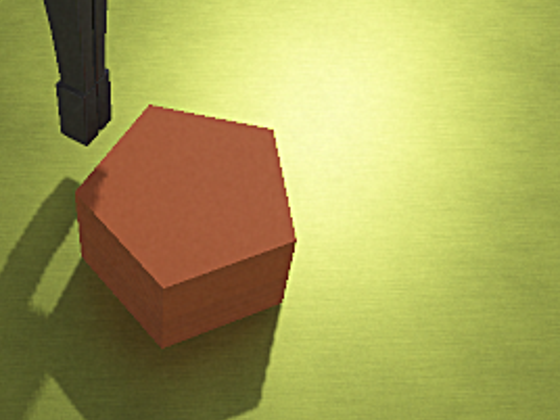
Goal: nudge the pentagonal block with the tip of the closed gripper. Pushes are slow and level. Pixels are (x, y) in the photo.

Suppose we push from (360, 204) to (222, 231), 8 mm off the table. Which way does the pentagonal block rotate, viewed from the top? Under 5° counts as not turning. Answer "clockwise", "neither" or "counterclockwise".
neither

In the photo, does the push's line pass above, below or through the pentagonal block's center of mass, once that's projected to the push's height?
Through it

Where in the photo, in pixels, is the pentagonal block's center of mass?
(189, 219)

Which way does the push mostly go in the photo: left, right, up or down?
left
